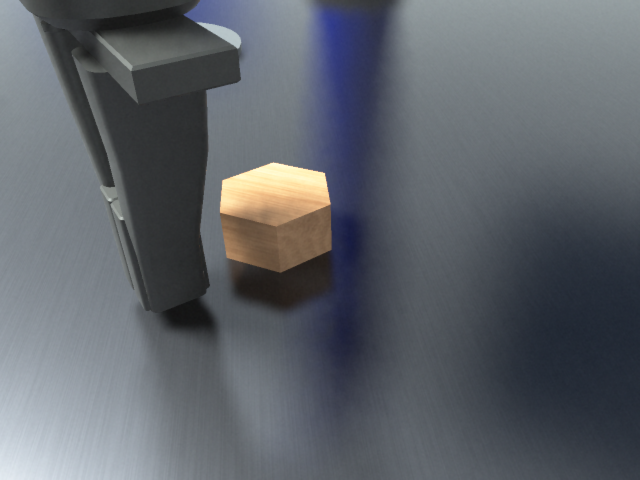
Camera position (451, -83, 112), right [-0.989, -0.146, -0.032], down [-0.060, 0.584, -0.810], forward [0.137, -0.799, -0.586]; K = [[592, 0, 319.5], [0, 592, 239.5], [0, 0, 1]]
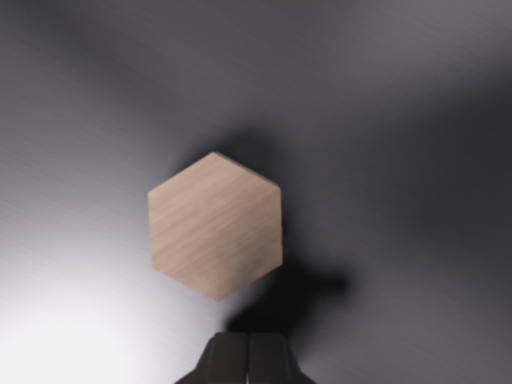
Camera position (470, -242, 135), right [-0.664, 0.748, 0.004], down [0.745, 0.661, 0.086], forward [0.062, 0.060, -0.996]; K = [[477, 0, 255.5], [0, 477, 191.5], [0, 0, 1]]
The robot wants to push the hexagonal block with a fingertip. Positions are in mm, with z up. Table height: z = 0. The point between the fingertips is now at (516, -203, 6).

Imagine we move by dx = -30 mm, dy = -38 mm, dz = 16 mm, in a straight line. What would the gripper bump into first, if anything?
The hexagonal block

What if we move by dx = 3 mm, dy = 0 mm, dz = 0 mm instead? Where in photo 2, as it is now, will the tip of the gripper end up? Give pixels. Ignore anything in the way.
(242, 370)
